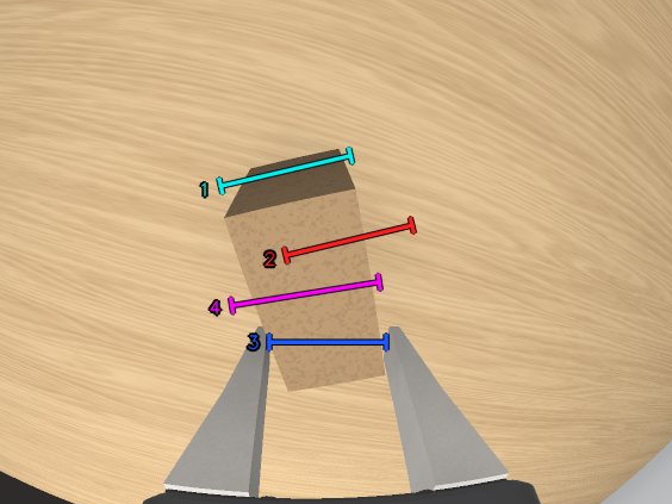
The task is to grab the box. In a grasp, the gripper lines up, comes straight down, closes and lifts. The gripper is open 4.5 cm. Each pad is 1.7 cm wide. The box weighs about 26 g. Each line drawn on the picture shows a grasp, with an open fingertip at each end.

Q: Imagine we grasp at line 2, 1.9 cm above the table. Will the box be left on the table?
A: Yes.
